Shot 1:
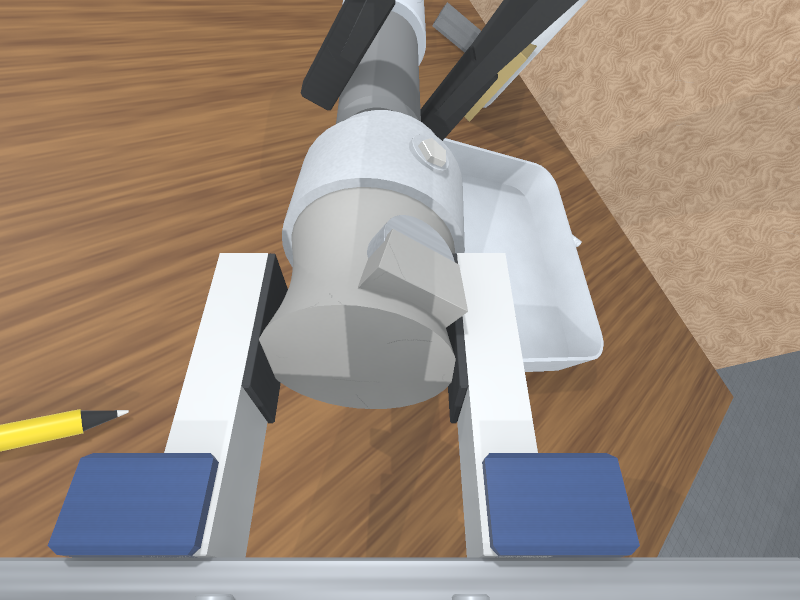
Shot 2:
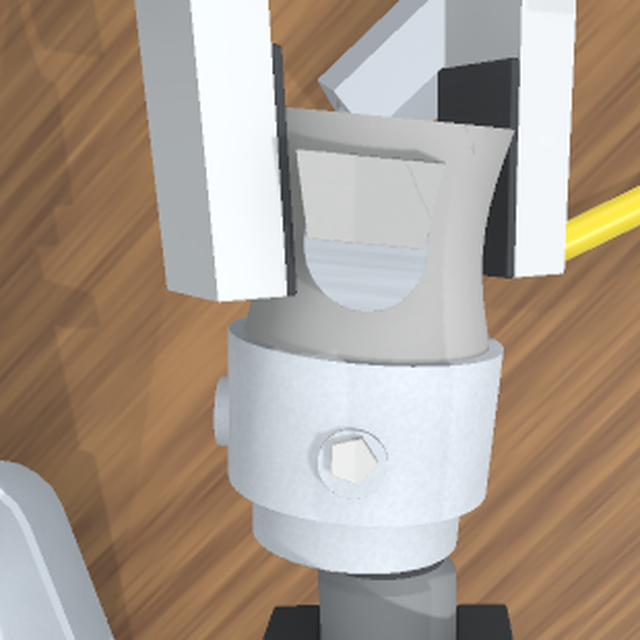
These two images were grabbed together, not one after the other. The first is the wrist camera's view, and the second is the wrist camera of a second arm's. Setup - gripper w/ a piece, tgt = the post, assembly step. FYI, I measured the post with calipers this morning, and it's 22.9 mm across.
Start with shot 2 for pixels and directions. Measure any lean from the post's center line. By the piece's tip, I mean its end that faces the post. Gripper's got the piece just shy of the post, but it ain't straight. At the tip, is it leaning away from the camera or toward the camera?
Away

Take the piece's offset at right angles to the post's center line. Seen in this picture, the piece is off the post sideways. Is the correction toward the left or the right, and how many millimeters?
Toward the right, 5 mm

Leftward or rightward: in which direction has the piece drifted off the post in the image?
Leftward

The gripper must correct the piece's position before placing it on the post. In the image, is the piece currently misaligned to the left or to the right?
To the left

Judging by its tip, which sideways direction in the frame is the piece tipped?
Left

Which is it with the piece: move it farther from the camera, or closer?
Move it closer to the camera, 5 mm.

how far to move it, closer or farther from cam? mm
closer, 5 mm
